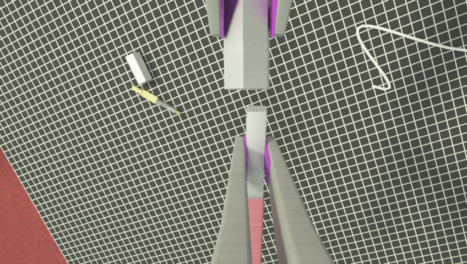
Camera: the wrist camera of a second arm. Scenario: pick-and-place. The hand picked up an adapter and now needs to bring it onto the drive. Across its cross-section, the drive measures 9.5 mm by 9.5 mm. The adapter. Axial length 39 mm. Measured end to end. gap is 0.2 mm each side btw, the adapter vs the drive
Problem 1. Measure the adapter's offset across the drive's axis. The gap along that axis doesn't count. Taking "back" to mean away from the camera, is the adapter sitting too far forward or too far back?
too far forward
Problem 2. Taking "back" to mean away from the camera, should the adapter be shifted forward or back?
back
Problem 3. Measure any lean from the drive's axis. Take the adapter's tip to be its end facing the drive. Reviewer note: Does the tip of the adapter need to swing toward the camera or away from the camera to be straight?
The tip needs to swing 15° away from the camera.
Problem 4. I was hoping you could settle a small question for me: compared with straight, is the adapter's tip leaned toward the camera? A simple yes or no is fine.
Yes
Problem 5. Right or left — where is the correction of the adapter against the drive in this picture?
Right
